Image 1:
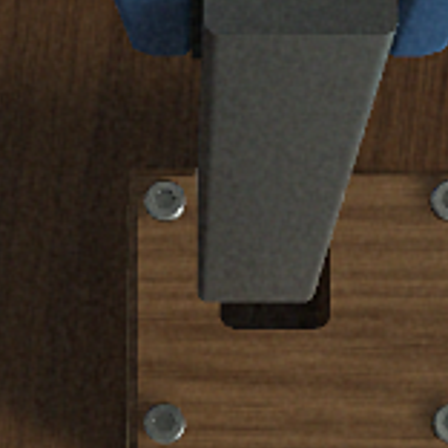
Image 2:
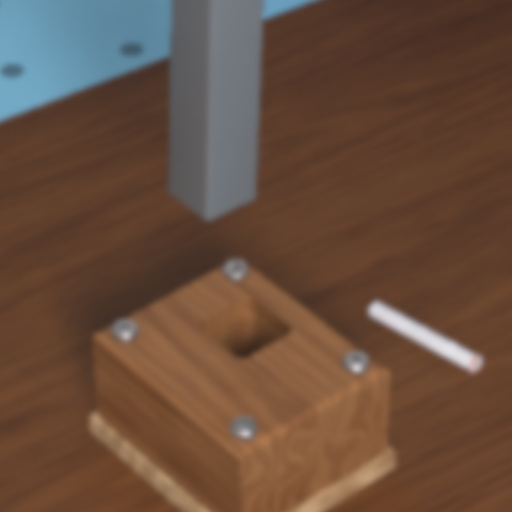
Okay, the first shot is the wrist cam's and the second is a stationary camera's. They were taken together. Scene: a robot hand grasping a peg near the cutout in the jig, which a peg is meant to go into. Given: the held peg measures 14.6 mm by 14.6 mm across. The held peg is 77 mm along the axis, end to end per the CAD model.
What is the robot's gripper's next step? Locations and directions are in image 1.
Swing the peg's upper end 3° down in the image, pivoting on its lower end. Shift the peg 4.6 mm right and 5.2 mm up in the image. Then guide it straight in.
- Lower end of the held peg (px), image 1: (255, 244)
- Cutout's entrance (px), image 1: (275, 273)
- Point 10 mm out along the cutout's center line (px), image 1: (278, 258)
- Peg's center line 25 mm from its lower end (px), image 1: (265, 176)
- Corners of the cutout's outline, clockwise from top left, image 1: (219, 218), (330, 218), (330, 329), (219, 329)
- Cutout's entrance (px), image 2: (245, 327)
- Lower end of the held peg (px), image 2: (211, 193)
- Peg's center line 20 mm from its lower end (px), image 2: (213, 119)
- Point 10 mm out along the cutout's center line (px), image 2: (245, 294)
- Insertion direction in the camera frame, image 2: [0.01, 0.76, 0.65]
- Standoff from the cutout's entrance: 39.6 mm
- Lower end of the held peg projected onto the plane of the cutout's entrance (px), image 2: (215, 327)
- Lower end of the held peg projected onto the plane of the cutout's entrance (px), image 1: (244, 308)
